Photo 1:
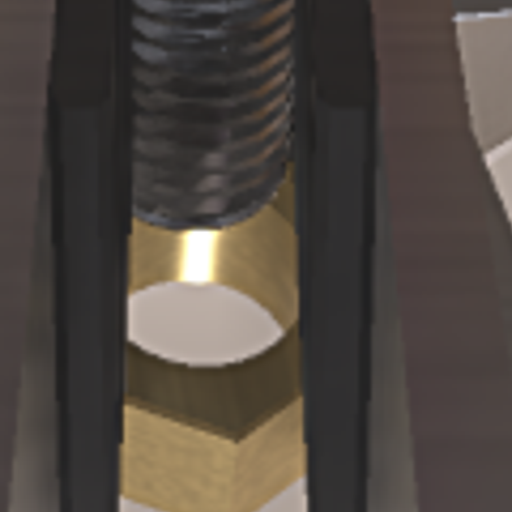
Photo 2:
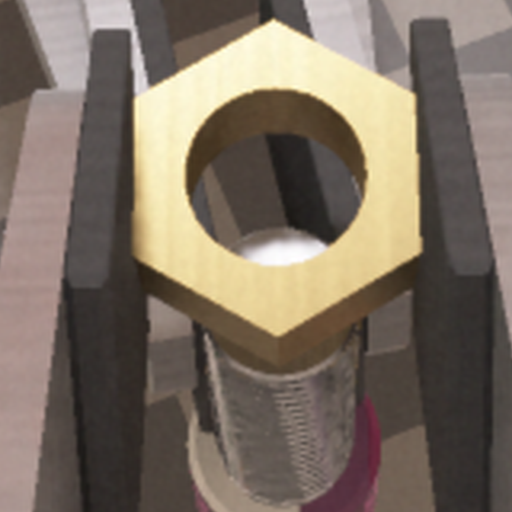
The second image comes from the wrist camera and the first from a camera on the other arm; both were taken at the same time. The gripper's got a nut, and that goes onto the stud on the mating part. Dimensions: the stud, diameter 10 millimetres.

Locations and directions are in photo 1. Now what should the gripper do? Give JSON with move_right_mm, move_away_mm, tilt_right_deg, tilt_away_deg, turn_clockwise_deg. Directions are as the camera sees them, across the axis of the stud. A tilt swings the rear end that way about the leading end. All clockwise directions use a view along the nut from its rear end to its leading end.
{"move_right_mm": -1.0, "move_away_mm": 4.3, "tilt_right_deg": 1, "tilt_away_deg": -5, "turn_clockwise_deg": 0}
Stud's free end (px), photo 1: [189, 159]
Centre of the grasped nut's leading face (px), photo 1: [201, 271]
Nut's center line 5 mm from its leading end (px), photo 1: [195, 329]
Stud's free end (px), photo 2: [279, 302]
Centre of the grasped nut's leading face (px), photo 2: [276, 214]
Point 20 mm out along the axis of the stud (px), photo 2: [275, 180]
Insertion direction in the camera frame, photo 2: [0.02, 0.46, 0.89]
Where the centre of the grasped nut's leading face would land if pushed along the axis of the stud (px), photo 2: [277, 232]
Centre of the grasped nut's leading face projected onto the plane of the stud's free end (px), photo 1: [204, 229]
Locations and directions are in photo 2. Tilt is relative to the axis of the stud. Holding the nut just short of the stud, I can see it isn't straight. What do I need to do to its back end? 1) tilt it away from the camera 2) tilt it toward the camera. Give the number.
1
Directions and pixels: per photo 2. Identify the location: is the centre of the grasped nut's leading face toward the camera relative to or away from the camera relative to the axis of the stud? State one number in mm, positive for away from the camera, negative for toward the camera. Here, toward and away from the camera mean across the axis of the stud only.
4.4
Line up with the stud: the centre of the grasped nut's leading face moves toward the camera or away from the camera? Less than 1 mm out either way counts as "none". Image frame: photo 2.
Toward
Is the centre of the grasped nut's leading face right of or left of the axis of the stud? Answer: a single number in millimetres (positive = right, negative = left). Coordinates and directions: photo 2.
0.0
